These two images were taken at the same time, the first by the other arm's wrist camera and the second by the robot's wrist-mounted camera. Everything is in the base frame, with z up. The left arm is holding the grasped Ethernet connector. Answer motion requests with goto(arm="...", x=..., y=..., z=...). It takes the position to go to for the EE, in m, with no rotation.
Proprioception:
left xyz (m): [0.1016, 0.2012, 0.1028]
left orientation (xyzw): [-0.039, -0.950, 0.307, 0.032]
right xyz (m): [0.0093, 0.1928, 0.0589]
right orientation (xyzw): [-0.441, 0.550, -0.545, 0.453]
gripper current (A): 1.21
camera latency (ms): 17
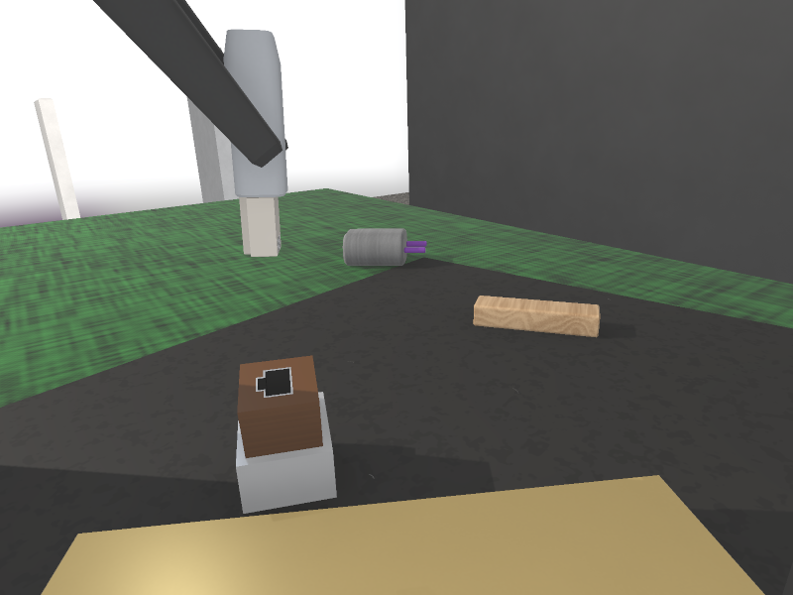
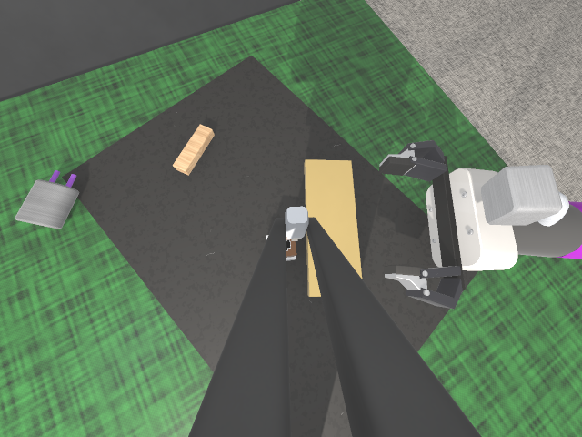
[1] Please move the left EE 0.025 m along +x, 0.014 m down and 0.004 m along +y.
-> goto(arm="left", x=0.1266, y=0.2052, z=0.0888)
